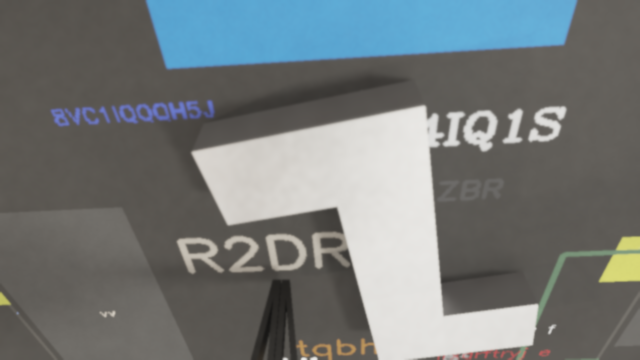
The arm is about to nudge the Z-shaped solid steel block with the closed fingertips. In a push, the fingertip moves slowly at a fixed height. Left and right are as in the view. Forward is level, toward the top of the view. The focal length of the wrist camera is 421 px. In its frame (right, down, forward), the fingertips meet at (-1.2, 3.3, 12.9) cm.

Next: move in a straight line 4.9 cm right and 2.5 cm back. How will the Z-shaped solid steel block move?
It slides, and turns counterclockwise by about 15° (seen from above).

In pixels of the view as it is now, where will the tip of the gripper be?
(428, 332)

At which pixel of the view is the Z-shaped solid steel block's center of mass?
(393, 251)
